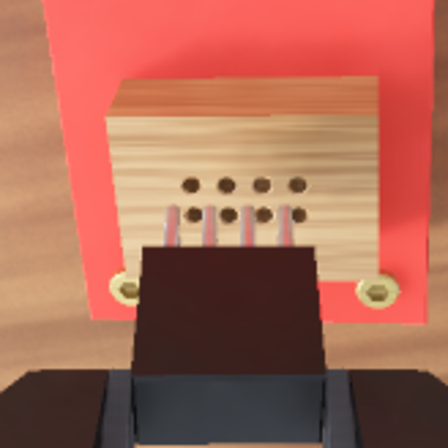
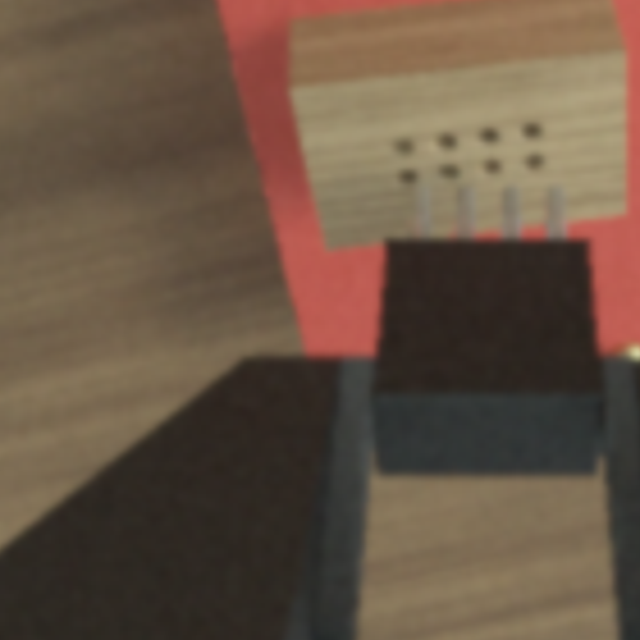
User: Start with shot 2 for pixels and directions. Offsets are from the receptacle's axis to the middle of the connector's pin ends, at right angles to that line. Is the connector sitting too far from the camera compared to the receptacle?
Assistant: Yes
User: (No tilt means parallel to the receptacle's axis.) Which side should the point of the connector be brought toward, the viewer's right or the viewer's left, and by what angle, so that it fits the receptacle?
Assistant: The viewer's left, 5°
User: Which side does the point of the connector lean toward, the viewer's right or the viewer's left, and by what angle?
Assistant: The viewer's right, 5°
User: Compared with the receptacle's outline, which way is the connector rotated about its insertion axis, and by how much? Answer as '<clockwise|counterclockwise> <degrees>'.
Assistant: clockwise 4
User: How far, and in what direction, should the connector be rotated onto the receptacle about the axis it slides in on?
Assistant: 4 degrees counterclockwise
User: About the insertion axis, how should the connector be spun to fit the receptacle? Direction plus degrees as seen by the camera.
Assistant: CCW 4°
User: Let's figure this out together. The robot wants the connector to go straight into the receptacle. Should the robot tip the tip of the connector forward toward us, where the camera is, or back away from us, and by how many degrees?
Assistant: Forward toward us, 7 degrees.
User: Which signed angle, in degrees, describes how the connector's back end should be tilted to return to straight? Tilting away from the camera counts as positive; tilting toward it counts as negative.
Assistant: +7°
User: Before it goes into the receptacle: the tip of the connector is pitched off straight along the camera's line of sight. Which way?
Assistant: Away from the lens
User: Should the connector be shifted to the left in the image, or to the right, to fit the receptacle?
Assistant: It should be shifted to the left.
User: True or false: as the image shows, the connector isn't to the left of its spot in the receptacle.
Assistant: True
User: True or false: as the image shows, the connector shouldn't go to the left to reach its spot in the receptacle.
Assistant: False
